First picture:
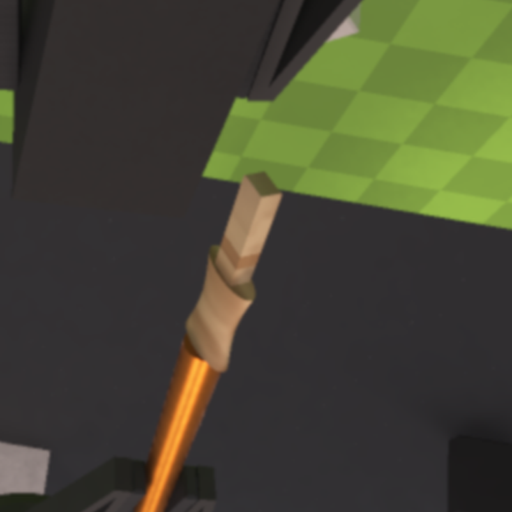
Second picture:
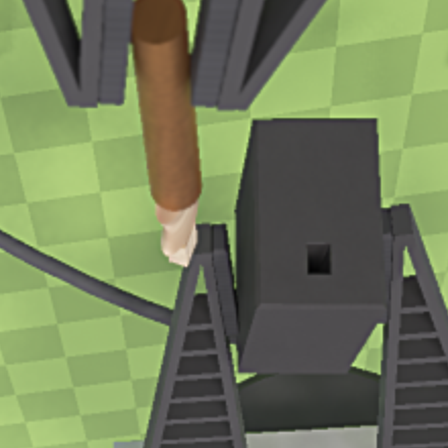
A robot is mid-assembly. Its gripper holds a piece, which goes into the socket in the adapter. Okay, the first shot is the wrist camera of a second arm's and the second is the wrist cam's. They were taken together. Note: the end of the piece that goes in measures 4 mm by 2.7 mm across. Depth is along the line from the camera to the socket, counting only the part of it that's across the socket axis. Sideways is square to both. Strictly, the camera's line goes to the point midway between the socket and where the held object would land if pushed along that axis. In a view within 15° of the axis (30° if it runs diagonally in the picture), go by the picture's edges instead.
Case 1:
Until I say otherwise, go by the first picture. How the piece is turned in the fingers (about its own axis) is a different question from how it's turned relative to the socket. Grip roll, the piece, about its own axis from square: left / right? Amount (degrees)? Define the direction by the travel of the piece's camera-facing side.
Right, 19°
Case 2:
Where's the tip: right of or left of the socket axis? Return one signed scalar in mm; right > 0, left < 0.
17.8
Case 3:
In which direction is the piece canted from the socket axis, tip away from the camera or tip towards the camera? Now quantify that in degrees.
Away, 4°
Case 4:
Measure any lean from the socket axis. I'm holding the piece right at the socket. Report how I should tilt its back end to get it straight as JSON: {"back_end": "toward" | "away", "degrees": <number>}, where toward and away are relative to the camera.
{"back_end": "away", "degrees": 4}
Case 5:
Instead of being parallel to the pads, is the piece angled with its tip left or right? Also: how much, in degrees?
Left, 7°
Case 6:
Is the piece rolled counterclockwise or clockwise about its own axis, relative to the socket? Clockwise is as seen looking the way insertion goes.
Clockwise
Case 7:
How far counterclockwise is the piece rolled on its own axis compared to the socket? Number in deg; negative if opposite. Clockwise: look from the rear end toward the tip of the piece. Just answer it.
-20
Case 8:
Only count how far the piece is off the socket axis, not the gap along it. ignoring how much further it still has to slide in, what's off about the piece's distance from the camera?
it's too far
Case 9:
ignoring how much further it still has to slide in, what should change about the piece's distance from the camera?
make it closer
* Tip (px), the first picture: (263, 184)
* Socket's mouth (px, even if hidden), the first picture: (96, 161)
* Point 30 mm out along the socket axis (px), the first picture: (47, 320)
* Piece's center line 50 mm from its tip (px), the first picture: (173, 439)
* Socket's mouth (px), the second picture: (318, 258)
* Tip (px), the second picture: (183, 251)
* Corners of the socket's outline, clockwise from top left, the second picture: (307, 243), (329, 243), (331, 273), (307, 273)
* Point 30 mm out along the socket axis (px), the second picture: (357, 164)
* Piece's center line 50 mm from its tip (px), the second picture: (167, 113)
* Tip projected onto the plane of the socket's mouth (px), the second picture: (182, 254)
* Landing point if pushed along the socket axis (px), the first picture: (266, 176)
